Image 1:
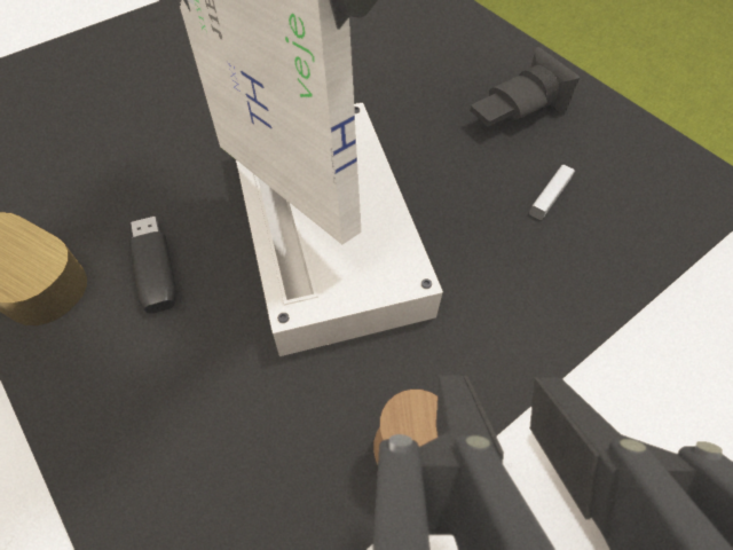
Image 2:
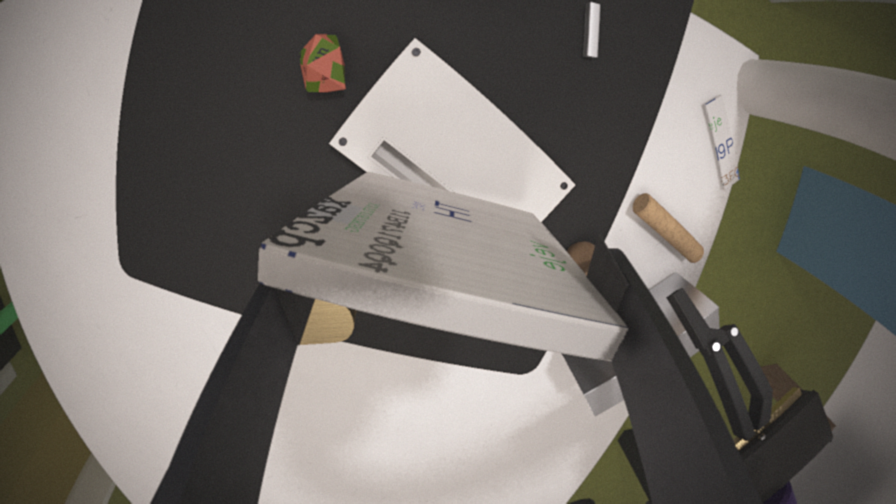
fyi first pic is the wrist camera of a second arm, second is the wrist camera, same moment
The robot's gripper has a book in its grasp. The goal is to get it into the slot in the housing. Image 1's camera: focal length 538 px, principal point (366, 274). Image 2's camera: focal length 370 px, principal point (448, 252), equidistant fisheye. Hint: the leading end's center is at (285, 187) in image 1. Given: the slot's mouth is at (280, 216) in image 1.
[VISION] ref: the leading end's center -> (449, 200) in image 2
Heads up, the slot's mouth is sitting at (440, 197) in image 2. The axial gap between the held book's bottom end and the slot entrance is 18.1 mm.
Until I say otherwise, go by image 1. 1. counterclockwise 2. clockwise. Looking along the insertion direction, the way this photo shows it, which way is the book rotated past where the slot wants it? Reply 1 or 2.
1
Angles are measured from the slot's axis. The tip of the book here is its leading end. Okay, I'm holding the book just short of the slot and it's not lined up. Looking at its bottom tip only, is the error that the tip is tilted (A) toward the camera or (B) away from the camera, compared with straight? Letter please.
A
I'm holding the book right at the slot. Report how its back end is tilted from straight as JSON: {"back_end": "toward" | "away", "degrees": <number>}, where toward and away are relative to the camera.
{"back_end": "away", "degrees": 8}
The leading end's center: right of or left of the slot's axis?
right
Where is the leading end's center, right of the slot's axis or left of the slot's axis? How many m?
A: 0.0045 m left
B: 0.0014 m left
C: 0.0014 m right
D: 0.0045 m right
D
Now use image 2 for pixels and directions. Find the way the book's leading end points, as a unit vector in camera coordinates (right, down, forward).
[0.00, -0.34, 0.94]
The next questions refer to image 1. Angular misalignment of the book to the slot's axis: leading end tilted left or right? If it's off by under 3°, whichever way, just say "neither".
neither
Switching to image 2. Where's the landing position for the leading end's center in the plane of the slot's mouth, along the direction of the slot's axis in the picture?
(445, 191)
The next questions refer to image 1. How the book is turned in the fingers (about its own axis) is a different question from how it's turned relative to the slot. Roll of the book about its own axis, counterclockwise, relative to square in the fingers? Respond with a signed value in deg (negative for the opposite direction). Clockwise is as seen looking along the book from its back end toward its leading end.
-14
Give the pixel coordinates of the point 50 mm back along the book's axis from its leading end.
(265, 83)
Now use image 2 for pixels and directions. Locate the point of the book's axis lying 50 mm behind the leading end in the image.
(449, 226)
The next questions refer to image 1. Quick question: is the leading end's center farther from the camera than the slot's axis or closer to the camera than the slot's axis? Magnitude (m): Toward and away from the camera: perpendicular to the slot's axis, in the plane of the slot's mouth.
farther, 0.0003 m
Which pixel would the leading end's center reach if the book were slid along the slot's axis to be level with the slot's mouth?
(289, 214)
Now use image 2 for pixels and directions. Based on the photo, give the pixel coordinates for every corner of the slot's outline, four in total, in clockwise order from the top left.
(384, 139), (503, 235), (490, 249), (370, 156)
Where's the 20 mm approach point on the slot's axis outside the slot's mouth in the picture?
(444, 208)
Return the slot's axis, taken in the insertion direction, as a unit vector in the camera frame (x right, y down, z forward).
[-0.11, -0.41, 0.90]
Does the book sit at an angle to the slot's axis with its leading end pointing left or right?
right
